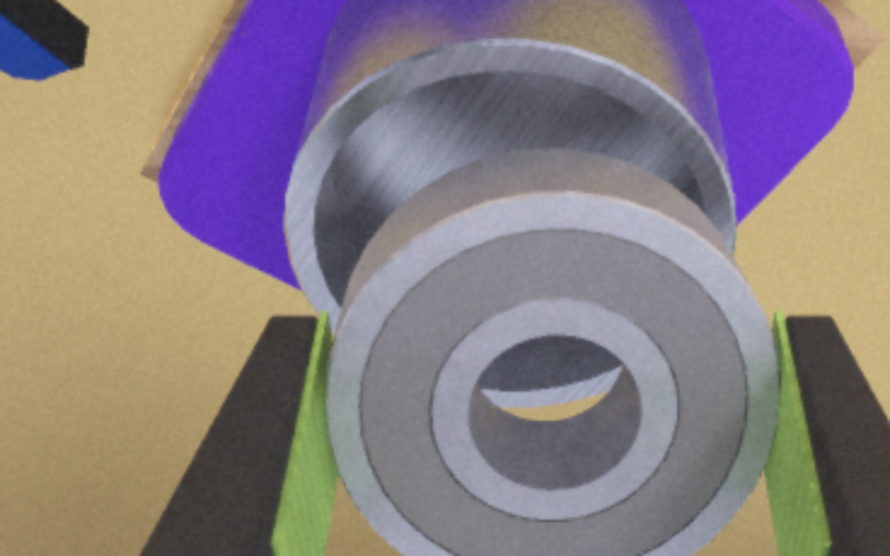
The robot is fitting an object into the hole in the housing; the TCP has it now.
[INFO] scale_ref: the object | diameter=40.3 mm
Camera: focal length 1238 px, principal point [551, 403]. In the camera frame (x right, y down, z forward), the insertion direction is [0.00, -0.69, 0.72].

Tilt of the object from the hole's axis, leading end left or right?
Left

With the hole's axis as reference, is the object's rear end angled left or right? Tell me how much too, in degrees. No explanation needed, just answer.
Right, 3 degrees

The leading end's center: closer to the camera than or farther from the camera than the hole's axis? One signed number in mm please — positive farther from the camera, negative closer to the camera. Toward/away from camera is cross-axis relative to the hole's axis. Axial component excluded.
3

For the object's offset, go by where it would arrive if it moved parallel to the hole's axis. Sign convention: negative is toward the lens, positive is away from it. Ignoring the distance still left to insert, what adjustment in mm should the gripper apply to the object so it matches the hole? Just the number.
-3

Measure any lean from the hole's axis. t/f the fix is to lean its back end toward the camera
false

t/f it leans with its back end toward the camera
true

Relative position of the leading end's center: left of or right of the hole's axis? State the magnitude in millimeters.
Right, 4 mm

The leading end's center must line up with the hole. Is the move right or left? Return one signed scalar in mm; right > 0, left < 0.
-4
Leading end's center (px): [546, 351]
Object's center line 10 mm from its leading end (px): [552, 396]
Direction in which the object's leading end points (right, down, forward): [-0.06, -0.45, 0.89]
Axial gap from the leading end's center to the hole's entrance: 13 mm
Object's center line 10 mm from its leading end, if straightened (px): [546, 423]
